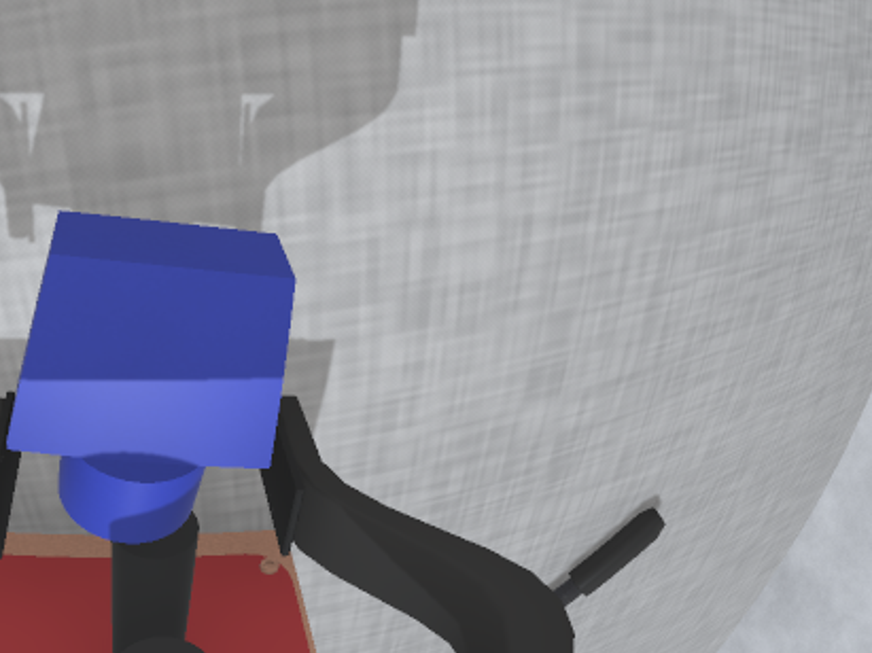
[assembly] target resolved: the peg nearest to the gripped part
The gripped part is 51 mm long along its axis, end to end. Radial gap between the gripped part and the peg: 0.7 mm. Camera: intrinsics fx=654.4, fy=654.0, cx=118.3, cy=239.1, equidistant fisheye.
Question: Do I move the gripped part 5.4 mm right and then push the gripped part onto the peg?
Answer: No. Tilt the gripped part's tail end 7 degrees left and 6 degrees to the far side, pivoting on its leading end. Then make that move, and slide it straight on.
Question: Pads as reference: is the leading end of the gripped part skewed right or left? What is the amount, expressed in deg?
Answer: left, 7 degrees
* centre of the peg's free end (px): (154, 525)
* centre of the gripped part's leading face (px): (126, 489)
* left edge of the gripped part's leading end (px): (58, 481)
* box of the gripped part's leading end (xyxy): [58, 440, 193, 544]
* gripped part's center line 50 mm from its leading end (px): (172, 246)
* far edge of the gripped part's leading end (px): (129, 441)
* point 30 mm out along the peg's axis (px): (160, 401)
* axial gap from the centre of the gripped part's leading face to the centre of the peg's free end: 10.0 mm
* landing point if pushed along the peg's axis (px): (126, 526)
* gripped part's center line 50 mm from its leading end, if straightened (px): (128, 227)
